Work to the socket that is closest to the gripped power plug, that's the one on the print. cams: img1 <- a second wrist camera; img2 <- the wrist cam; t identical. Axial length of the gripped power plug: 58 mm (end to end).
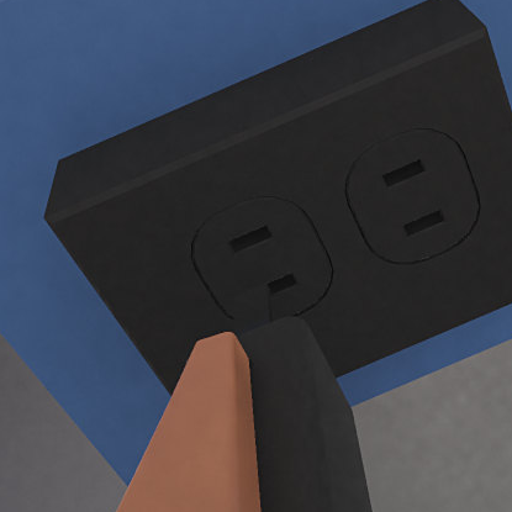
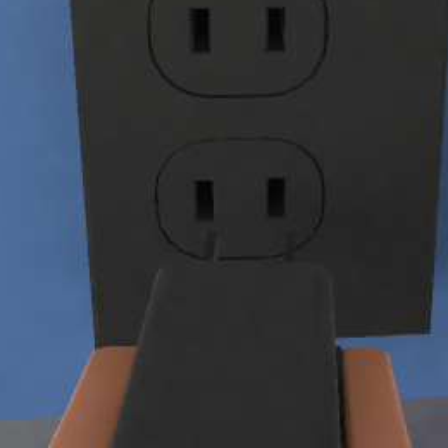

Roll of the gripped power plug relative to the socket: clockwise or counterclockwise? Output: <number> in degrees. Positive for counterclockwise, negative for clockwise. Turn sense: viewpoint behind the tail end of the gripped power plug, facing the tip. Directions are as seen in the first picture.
0

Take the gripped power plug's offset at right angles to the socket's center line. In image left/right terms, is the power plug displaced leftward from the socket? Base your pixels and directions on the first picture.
Yes

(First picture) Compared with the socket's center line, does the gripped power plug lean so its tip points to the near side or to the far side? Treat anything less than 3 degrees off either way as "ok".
Far side

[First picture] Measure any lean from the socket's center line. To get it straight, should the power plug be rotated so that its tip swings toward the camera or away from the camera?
Toward the camera

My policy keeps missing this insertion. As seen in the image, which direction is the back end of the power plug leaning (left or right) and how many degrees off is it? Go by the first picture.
Left, 3 degrees

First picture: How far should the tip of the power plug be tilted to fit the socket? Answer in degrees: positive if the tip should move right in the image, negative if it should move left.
-3°

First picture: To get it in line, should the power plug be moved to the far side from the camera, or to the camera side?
To the camera side, 2.0 mm.

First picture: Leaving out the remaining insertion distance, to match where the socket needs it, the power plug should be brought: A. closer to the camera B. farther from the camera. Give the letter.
A

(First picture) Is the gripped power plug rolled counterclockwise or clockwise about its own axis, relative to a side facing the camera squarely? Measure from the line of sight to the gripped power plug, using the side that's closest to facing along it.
Counterclockwise
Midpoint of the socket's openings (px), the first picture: [263, 264]
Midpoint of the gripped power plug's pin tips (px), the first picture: [266, 317]
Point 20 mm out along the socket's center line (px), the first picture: [275, 334]
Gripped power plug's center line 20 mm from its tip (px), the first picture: [271, 395]
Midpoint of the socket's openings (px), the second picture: [240, 200]
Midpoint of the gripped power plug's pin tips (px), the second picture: [252, 247]
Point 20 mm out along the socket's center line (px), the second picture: [242, 261]
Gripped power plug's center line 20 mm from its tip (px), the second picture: [244, 325]
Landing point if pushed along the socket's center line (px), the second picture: [250, 208]
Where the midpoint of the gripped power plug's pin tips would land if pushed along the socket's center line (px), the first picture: [259, 273]
